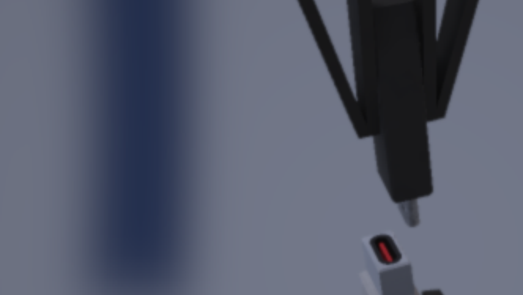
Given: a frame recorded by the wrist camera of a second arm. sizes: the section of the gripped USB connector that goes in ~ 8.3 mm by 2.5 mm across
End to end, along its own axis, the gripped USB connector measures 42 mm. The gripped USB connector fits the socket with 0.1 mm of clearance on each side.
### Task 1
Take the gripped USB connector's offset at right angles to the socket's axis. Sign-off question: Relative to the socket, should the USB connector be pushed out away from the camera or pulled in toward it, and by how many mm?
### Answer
Out away from the camera, 2.8 mm

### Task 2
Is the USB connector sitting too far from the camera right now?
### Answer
No

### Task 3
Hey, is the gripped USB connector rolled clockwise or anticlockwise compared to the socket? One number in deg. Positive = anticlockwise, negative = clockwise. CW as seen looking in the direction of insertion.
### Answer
-3

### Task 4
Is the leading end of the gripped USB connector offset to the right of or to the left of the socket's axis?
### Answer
Right

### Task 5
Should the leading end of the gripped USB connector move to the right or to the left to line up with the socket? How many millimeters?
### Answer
Left, 5.2 mm

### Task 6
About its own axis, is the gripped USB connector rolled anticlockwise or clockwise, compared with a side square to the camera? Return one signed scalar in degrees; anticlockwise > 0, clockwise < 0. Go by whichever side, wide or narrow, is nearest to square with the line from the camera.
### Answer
12

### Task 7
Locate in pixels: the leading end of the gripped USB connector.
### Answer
(408, 215)

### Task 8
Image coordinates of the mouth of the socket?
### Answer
(385, 249)

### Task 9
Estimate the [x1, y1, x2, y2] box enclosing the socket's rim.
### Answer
[374, 237, 396, 261]

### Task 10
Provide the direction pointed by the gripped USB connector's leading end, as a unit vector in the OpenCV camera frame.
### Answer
[0.10, 0.80, 0.59]

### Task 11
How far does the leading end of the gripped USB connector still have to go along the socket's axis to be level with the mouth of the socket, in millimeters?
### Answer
8.9 mm

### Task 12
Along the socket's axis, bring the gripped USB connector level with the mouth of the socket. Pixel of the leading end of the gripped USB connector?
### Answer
(413, 254)
